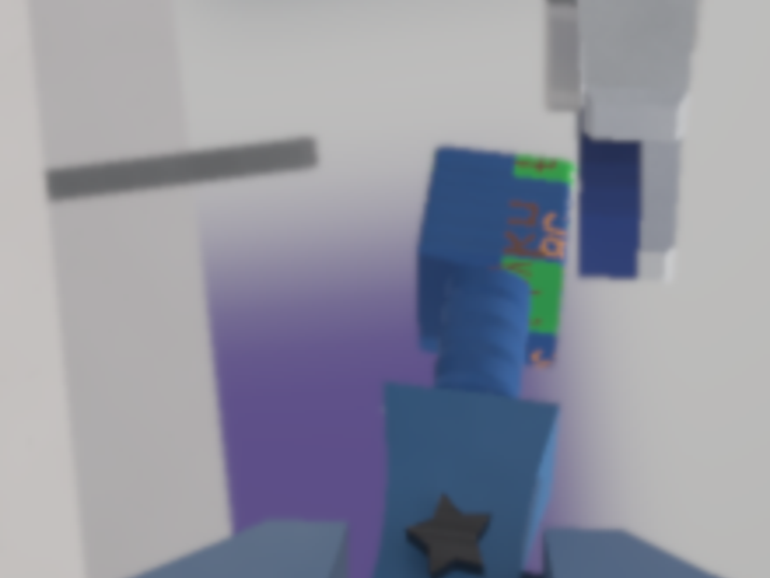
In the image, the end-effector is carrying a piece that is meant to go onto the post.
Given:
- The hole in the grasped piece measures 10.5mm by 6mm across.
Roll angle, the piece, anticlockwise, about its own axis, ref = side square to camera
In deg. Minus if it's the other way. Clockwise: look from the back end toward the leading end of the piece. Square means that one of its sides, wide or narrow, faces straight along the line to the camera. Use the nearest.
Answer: 3
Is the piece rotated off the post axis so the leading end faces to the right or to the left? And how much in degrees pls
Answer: 3 deg right
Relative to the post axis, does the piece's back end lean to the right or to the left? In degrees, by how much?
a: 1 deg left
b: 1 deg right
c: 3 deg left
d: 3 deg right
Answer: c
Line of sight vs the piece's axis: 56 deg
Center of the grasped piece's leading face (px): (502, 206)
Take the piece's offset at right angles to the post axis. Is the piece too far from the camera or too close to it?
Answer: Too close to the camera, by 10 mm.
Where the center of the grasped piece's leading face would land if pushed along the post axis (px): (504, 175)
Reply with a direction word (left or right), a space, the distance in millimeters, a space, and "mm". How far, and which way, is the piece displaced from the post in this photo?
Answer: left 9 mm
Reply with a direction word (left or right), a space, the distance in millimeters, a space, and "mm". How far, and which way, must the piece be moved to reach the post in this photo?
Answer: right 9 mm
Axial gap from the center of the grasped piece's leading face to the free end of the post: 3 mm
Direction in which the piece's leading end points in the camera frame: [0.14, -0.73, 0.67]
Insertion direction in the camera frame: [0.08, -0.73, 0.68]
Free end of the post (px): (608, 248)
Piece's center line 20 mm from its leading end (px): (470, 431)
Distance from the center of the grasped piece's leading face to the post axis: 14 mm
